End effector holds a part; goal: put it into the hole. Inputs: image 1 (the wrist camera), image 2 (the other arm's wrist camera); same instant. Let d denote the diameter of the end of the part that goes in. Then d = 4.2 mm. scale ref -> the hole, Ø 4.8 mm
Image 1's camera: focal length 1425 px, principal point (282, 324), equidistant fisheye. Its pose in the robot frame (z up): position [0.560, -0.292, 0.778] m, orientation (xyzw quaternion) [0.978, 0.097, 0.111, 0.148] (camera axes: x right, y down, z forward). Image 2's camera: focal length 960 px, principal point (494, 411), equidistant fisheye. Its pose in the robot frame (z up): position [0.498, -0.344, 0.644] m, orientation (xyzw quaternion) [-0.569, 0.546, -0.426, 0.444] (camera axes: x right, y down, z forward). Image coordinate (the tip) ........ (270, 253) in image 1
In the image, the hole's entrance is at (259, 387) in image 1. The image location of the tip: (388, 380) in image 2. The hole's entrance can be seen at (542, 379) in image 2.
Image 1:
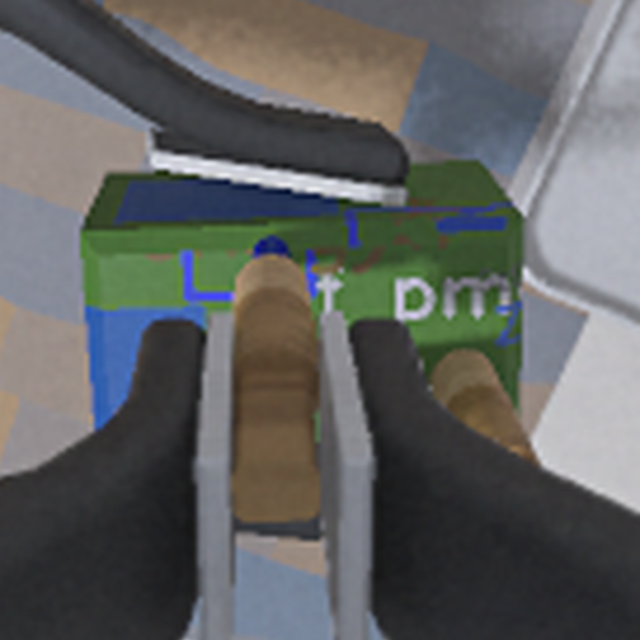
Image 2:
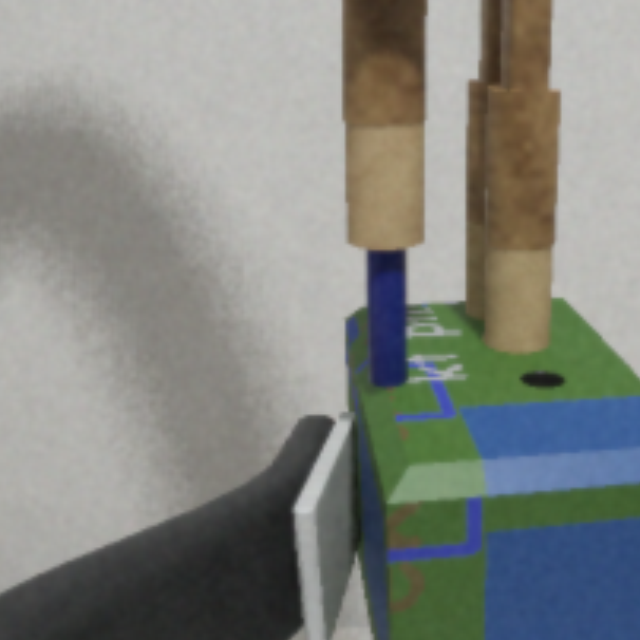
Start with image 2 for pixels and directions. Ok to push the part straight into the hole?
No. Move the part 16.5 mm to the right and 1.3 mm away from the viewer. Then slide it straight in.
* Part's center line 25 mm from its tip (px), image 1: (272, 318)
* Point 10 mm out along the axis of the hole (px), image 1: (260, 419)
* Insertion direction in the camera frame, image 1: [-0.02, -0.31, 0.95]
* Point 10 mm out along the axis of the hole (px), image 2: (546, 290)
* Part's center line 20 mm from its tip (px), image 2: (385, 195)
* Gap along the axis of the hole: 0.2 mm
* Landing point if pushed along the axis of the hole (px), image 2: (388, 381)
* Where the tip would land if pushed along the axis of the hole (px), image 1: (270, 252)

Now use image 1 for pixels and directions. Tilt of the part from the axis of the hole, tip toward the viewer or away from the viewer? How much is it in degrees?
Away, 0.3°
